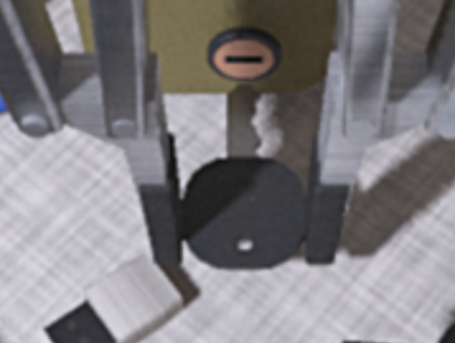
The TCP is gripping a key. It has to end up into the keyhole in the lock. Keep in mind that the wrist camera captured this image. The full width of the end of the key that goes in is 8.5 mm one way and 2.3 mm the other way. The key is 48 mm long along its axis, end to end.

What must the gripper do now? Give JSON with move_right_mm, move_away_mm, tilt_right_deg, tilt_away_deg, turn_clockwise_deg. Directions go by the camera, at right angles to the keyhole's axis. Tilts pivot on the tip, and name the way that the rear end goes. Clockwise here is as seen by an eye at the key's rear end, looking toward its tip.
{"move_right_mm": 0.0, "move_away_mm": 0.0, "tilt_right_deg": 0, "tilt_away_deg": 0, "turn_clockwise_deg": 0}
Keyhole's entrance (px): (243, 59)
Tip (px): (244, 86)
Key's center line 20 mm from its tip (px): (244, 156)
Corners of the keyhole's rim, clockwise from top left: (225, 55), (262, 55), (262, 63), (225, 63)
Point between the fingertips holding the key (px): (244, 239)
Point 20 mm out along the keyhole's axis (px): (243, 126)
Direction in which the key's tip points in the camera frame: [0.00, -0.88, 0.47]
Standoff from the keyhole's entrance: 8.5 mm
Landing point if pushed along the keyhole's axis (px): (244, 59)
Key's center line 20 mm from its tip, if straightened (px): (243, 156)
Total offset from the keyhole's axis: 0.1 mm
